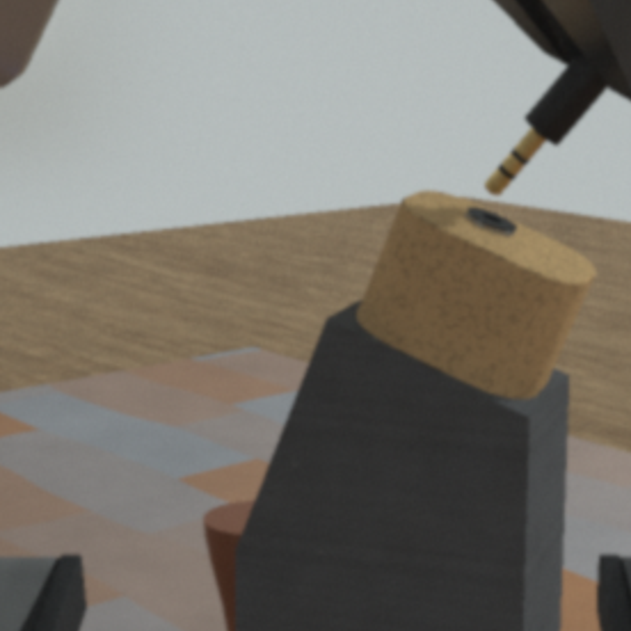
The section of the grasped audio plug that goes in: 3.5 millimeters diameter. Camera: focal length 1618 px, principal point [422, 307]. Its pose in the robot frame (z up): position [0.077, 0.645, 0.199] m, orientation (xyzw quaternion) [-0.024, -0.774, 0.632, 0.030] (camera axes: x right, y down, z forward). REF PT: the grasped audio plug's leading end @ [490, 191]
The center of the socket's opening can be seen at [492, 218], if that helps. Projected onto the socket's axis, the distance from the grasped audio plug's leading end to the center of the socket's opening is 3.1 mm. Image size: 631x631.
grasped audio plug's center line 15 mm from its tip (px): [545, 126]
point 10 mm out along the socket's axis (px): [514, 165]
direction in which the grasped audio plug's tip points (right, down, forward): [-0.61, 0.72, 0.33]
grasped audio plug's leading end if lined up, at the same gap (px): [499, 202]
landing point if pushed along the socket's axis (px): [483, 207]
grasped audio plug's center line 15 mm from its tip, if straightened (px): [523, 112]
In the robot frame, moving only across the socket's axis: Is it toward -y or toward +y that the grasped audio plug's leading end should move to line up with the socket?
+y
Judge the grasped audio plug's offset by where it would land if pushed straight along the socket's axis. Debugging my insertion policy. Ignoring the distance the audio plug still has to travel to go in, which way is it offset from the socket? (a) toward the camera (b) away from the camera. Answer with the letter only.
b
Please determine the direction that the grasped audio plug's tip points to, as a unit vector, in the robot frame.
[0.59, -0.22, -0.78]
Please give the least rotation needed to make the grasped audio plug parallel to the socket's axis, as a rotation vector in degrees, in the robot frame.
[6, 16, 0]
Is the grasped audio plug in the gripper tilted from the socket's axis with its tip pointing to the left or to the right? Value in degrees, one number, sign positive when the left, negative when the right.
17.2
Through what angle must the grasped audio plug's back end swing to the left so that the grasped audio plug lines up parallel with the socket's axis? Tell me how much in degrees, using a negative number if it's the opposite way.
17.2
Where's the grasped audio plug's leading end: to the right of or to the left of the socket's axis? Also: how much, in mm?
left, 2.1 mm
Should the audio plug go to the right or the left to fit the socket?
It should go to the right.
